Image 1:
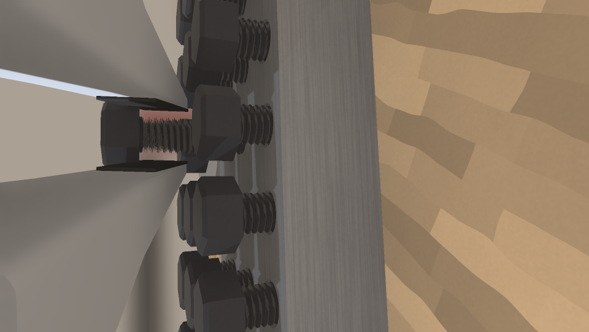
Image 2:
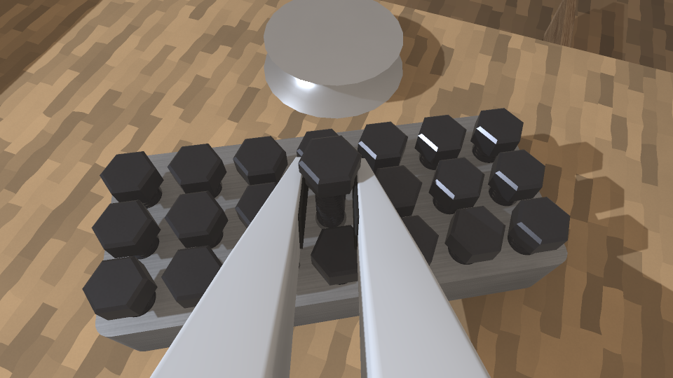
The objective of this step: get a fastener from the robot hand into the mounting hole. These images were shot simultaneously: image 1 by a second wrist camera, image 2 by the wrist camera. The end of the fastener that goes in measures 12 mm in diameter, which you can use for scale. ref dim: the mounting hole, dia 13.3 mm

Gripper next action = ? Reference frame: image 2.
It's lined up and straight, so push it straight in.
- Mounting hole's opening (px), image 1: (245, 137)
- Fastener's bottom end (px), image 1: (241, 138)
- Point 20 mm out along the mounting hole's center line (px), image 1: (187, 135)
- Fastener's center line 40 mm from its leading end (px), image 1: (116, 133)
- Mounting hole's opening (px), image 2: (330, 217)
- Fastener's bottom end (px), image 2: (330, 216)
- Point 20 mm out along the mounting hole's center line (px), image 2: (330, 194)
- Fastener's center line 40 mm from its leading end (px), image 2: (330, 163)
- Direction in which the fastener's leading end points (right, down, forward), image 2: [-0.02, 0.51, 0.86]
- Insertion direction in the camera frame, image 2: [-0.02, 0.51, 0.86]
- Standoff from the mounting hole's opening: 1 mm
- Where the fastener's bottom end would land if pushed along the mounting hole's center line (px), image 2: (330, 217)
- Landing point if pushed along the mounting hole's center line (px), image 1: (245, 138)
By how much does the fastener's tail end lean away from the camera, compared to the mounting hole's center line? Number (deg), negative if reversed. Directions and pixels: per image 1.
0
